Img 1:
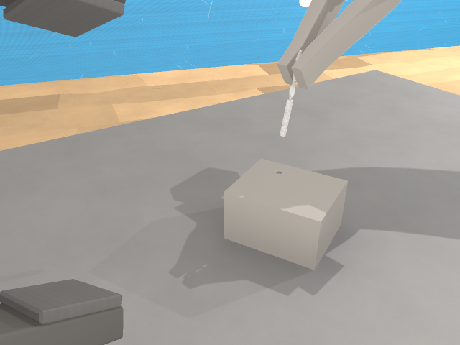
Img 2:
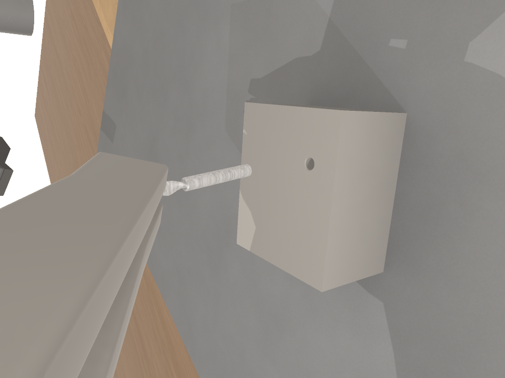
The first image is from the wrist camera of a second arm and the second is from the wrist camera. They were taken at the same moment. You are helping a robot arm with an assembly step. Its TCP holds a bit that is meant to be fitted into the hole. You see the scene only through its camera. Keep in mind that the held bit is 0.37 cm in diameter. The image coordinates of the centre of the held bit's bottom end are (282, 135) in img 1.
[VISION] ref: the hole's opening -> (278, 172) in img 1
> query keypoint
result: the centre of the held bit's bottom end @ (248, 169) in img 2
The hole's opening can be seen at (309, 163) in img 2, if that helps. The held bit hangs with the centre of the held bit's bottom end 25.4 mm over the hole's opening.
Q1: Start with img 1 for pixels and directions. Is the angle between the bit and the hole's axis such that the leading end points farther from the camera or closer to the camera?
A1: closer
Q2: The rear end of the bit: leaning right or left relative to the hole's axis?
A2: right
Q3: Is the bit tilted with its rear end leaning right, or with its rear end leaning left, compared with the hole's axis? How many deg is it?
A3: 8° right
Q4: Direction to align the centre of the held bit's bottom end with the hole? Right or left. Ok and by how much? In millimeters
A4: 1 mm left
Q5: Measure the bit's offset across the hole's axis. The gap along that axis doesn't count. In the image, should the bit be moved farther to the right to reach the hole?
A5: No
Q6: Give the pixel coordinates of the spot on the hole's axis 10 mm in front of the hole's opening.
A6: (279, 158)
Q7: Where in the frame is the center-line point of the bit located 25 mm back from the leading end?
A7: (291, 96)
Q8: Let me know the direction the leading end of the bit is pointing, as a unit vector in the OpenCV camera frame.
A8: [-0.16, 0.90, 0.40]
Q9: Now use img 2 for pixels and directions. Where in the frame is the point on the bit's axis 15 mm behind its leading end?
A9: (208, 178)
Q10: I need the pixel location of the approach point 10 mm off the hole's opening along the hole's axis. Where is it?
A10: (286, 165)
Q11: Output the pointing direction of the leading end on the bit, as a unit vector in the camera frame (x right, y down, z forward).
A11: [0.72, -0.20, 0.66]
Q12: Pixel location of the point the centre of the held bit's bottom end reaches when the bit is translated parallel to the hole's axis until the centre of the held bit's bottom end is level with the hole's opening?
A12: (309, 165)
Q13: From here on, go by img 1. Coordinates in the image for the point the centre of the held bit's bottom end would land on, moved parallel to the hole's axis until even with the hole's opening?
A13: (279, 172)
